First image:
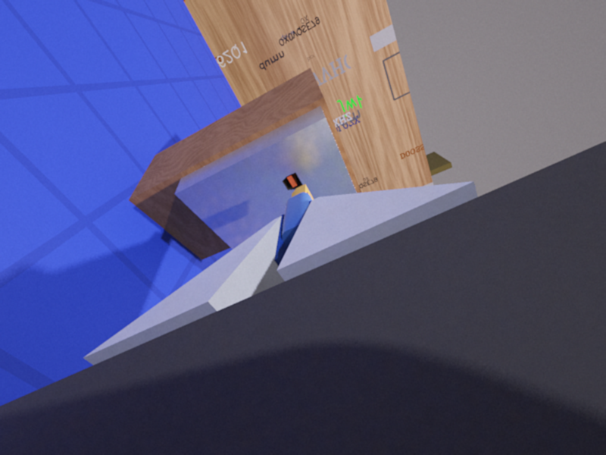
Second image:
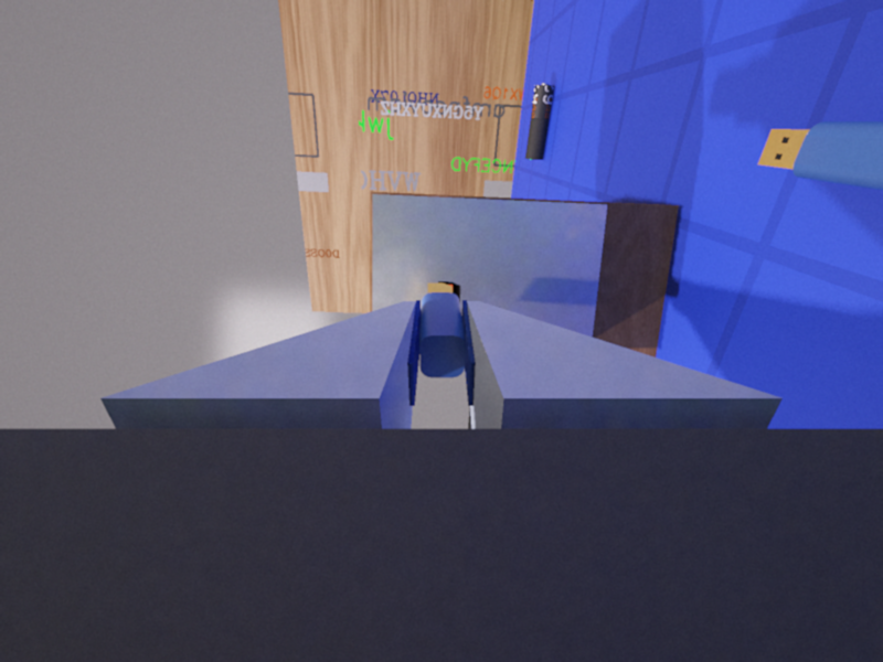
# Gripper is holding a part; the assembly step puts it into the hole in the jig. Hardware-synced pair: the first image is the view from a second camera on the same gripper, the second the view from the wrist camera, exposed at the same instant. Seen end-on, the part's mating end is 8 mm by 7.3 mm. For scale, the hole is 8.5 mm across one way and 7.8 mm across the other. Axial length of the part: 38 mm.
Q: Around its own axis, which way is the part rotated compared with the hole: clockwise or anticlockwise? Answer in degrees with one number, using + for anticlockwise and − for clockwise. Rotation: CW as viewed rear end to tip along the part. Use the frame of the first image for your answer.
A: 2
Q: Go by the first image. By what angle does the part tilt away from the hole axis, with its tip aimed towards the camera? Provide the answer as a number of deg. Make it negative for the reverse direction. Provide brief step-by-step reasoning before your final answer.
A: Tip at (302, 194)
20 mm back along its center line: (301, 215)
If it were straight, that would be at (307, 225)
The difference has a component of 9.7 px nearer to the camera
At about 1.91 px/mm, that's 9.7 / 1.91 = 5.1 mm
Its rear end leans asin(5.1 / 20) = 15° that way, so its tip points further from the camera
=> -15
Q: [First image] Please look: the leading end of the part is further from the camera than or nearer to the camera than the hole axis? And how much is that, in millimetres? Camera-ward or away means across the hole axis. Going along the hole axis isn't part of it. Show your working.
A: Tip at (302, 194), hole at (292, 182)
Gap along the axis ≈ 11.2 mm
Pushed straight in, it lands at (299, 180)
Its miss has a component of 0.7 px nearer to the camera
Scale that way ≈ 1.77 px/mm
Offset = 0.7 / 1.77 = 0.4 mm
=> nearer, 0.4 mm
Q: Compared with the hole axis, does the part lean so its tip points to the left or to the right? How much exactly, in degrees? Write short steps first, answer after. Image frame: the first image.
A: Tip at (302, 194)
20 mm back along its center line: (301, 215)
If it were straight, that would be at (307, 225)
The difference has a component of 4.2 px to the left
At about 2.6 px/mm, that's 4.2 / 2.6 = 1.6 mm
Its rear end leans asin(1.6 / 20) = 5° that way, so its tip points to the right
=> right, 5°
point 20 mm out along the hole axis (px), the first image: (295, 209)
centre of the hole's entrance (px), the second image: (449, 294)
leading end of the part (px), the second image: (439, 294)
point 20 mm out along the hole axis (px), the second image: (453, 301)
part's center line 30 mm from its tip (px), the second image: (441, 340)
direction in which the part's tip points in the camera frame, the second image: [-0.02, -0.45, 0.89]
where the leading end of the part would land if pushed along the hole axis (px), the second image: (438, 291)
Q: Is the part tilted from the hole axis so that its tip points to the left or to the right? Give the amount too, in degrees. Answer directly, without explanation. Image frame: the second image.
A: right, 1°
